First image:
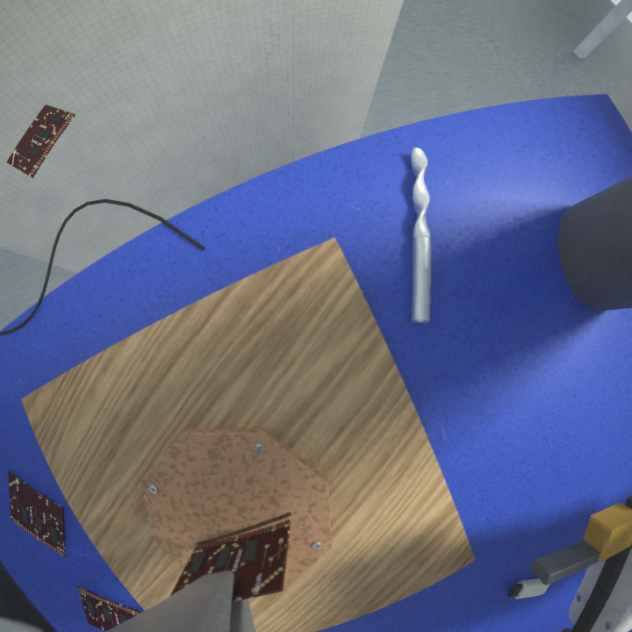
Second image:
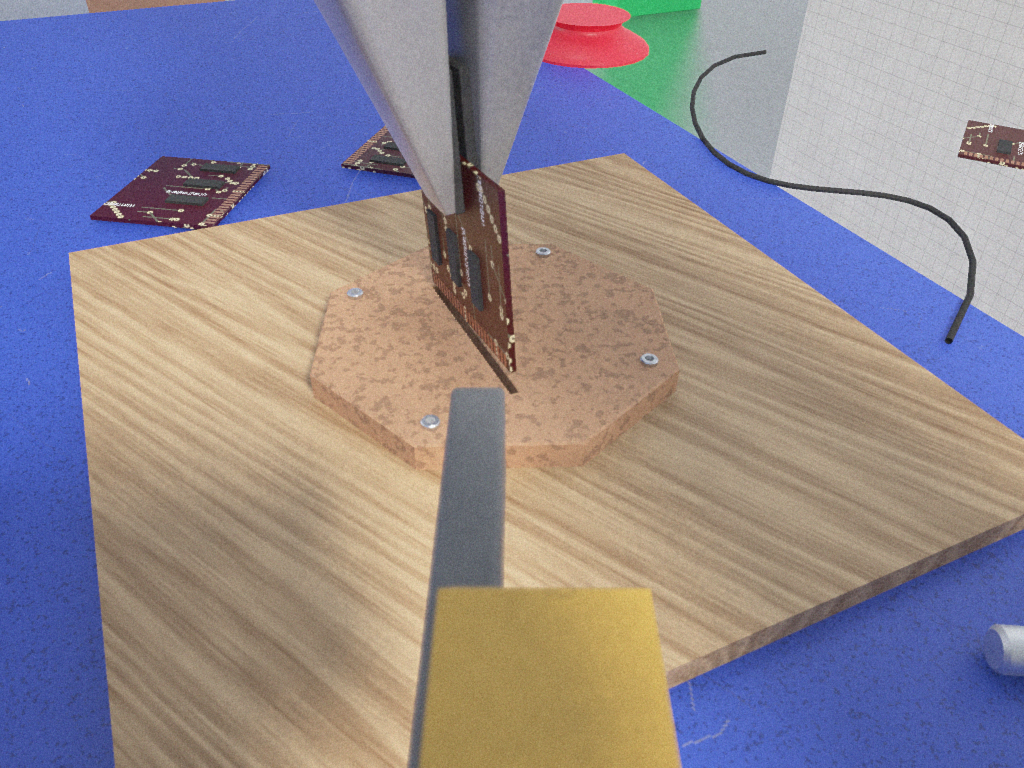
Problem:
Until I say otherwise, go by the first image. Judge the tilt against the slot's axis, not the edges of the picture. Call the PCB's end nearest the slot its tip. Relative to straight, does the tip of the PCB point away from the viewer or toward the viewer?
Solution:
toward
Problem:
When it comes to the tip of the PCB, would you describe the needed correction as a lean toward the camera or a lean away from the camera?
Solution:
Away
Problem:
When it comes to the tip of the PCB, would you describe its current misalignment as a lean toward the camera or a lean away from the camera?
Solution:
Toward
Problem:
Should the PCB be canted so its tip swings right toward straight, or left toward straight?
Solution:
Left
